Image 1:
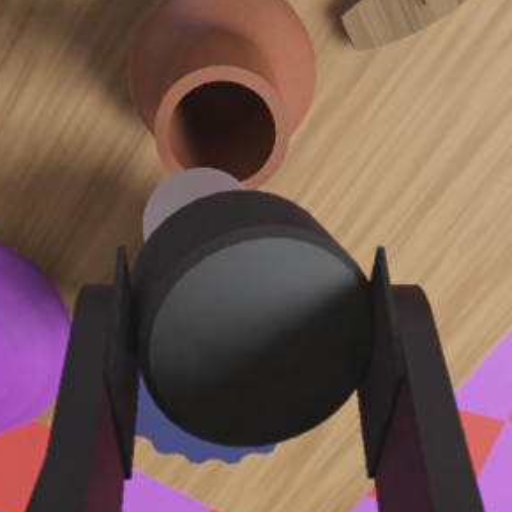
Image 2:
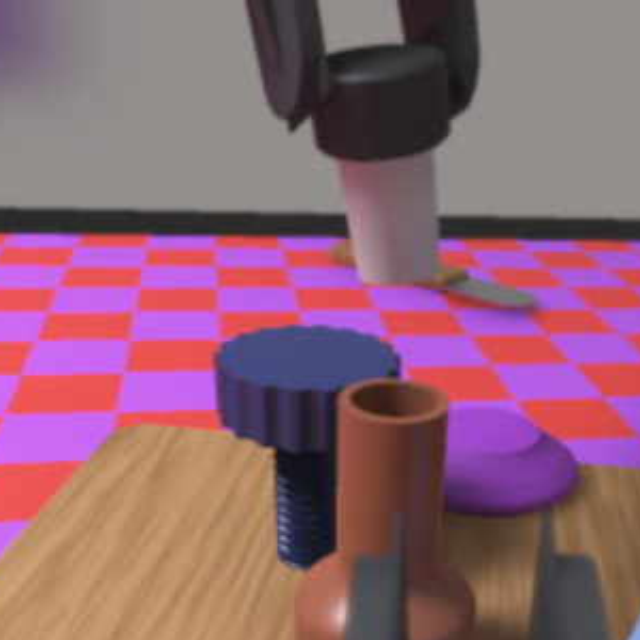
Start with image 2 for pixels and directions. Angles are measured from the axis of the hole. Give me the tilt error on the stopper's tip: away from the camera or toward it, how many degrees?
Away from the camera, 7°

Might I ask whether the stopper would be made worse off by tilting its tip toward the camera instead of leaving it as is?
No

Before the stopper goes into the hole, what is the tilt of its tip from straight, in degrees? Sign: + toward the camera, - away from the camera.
-7°

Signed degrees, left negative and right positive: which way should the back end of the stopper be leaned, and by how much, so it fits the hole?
+9°

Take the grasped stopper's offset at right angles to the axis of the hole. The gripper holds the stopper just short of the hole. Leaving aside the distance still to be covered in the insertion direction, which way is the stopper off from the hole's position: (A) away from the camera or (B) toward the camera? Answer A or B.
A

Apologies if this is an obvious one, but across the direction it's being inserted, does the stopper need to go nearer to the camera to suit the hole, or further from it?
nearer
